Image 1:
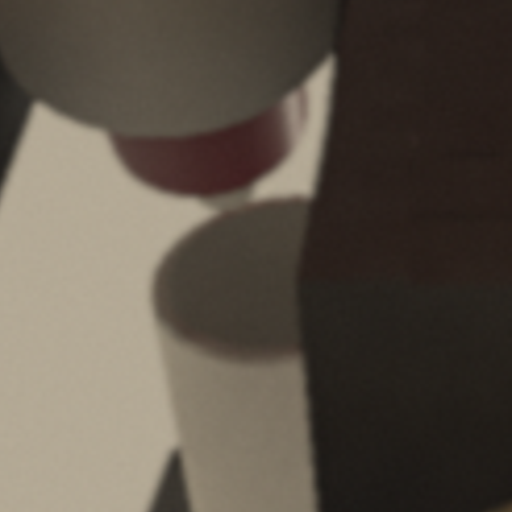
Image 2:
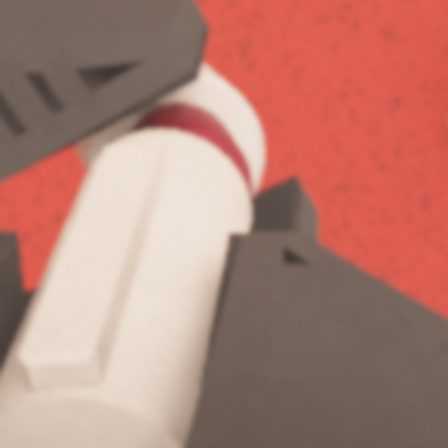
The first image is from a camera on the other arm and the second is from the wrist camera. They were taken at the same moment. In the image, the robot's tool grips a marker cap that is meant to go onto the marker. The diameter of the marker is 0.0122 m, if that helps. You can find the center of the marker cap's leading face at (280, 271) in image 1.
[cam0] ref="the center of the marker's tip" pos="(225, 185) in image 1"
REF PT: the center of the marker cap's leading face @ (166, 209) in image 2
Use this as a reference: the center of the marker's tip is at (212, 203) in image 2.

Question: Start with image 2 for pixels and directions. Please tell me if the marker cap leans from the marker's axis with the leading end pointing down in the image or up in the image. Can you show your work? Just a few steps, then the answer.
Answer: Leading end at (166, 209)
30 mm back along its center line: (117, 382)
If it were straight, that would be at (240, 325)
The difference has a component of 51.6 px down in the image
At about 13.13 px/mm, that's 51.6 / 13.13 = 3.9 mm
Its tail end leans asin(3.9 / 30) = 7° that way, so its leading end points up in the image
Final answer: up

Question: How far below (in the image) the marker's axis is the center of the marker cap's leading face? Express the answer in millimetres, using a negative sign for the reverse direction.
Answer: -0.7

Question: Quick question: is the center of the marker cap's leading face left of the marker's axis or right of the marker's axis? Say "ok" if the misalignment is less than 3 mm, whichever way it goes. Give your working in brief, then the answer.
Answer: Leading end at (166, 209), marker at (212, 203)
Gap along the axis ≈ 3.2 mm
Pushed straight on, it lands at (160, 200)
Its miss has a component of 52.4 px left
Scale that way ≈ 10.6 px/mm
Offset = 52.4 / 10.6 = 4.9 mm
Final answer: left
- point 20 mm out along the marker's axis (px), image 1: (266, 353)
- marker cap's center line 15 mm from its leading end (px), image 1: (308, 455)
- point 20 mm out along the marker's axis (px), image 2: (263, 270)
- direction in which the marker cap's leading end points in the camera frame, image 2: [0.01, -0.50, 0.86]
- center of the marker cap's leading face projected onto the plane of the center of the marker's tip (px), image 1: (273, 241)

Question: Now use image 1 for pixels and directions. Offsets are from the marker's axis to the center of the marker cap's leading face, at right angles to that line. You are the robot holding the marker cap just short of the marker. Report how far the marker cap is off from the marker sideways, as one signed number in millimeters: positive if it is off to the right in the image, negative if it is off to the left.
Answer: +2.0 mm

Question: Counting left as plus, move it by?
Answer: 2.0 mm

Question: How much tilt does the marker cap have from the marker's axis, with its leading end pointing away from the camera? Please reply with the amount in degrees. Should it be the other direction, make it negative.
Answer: 18

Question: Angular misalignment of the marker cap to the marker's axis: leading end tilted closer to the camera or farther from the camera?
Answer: farther
